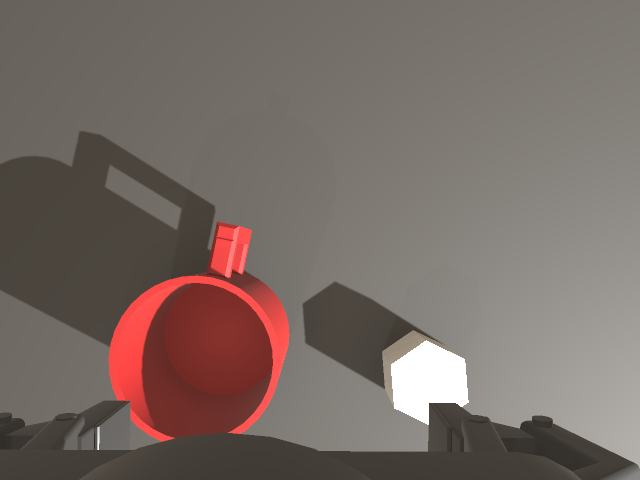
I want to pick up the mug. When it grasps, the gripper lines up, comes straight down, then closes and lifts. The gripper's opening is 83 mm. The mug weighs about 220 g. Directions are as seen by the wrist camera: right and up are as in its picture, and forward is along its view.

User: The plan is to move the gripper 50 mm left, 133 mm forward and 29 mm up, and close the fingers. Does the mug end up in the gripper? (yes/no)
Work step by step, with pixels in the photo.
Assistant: Open fingertips: (126, 283) and (282, 284)
Their height above the table: 62 mm
Way in: clear.
The fingers overlap it by 24 mm from their tips.
Width at the pads: 58 mm
Once gripped, the pads press on it head-on.
Weight: about 220 g
Center of mass: (216, 333), 31 mm horizontally from the middle of where it's gripped
The pads can hold that.
Answer: yes
